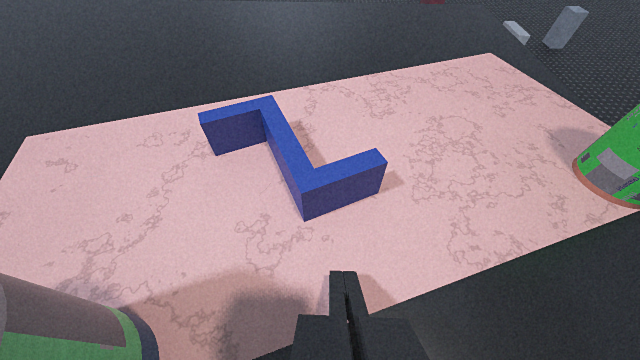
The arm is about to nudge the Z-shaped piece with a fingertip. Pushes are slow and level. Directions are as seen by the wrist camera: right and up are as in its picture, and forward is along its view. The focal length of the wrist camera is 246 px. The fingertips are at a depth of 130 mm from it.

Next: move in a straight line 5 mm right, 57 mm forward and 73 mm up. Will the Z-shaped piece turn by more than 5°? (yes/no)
yes

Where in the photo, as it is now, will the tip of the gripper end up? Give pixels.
(342, 155)

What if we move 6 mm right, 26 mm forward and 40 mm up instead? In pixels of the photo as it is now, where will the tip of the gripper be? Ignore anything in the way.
(348, 202)

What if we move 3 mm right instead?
(348, 282)

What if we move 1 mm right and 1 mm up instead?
(344, 281)
